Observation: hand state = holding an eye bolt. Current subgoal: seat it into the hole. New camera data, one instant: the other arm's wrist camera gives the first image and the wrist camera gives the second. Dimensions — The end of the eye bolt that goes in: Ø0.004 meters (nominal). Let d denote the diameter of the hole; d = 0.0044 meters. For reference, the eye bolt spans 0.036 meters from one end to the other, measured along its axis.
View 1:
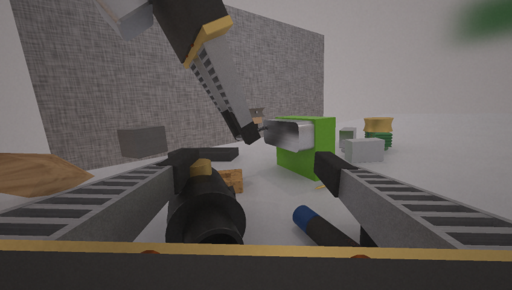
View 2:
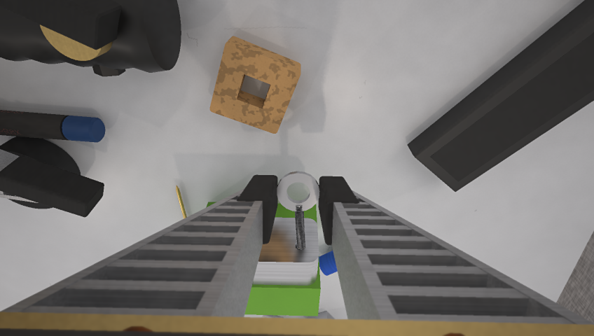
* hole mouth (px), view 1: [266, 128]
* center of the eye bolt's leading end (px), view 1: [266, 127]
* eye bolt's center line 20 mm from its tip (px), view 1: [250, 133]
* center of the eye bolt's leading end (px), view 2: [301, 246]
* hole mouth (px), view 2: [300, 245]
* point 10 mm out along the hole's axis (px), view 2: [300, 230]
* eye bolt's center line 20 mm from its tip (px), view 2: [299, 207]
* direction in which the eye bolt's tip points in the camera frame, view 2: [0.05, 0.92, 0.38]
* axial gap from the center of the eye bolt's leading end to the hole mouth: 0.6 mm
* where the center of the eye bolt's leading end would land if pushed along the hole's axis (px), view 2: [301, 247]
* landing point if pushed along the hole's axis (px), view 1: [266, 127]
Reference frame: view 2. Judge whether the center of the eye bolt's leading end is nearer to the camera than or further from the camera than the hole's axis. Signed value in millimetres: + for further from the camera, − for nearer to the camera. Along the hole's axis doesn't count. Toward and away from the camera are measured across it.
-1.2
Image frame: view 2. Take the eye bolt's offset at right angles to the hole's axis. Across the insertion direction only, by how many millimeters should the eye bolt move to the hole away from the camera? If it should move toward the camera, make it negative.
+1.2 mm
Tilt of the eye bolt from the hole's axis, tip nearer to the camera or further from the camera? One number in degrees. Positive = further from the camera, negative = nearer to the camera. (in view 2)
-13
